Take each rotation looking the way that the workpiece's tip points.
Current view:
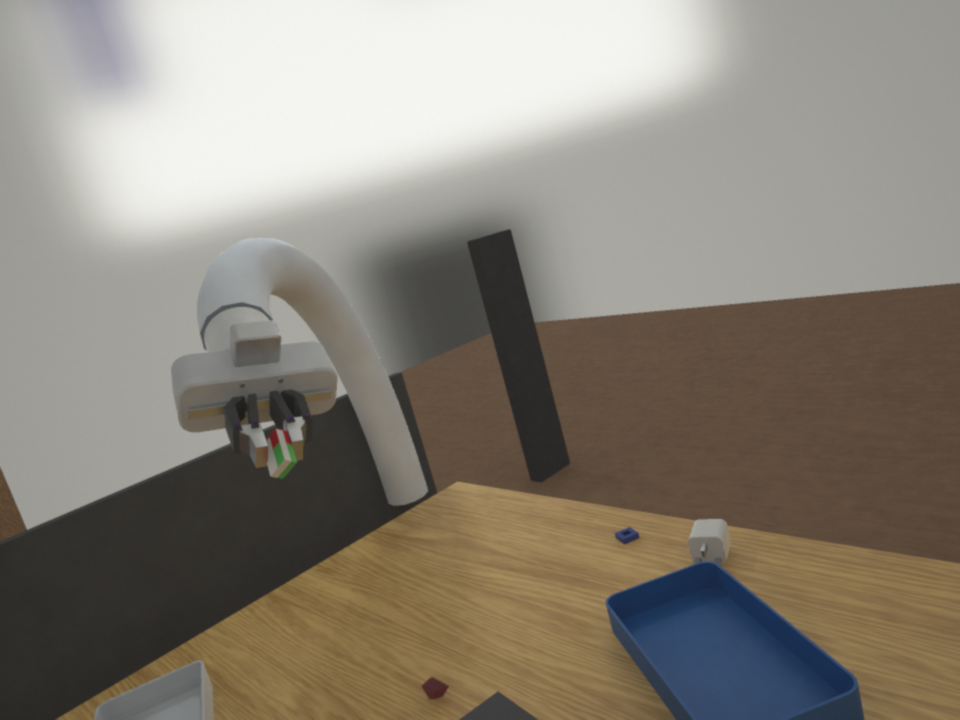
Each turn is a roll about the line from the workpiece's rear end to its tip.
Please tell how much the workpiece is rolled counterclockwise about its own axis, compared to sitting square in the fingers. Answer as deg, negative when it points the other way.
31
